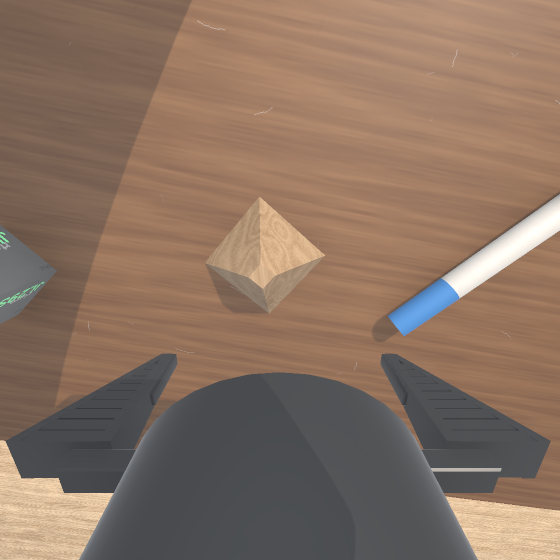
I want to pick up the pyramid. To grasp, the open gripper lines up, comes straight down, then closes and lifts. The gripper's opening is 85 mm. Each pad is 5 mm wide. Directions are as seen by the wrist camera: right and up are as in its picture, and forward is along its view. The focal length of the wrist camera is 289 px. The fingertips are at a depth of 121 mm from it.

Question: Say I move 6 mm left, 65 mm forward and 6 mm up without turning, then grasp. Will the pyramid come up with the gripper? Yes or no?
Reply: No

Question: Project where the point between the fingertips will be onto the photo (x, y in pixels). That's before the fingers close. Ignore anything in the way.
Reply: (269, 321)

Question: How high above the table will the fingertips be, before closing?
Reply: 10 mm

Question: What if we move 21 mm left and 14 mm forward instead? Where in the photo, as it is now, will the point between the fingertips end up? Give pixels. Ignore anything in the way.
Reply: (234, 350)

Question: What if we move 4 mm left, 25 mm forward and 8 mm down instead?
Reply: (270, 361)
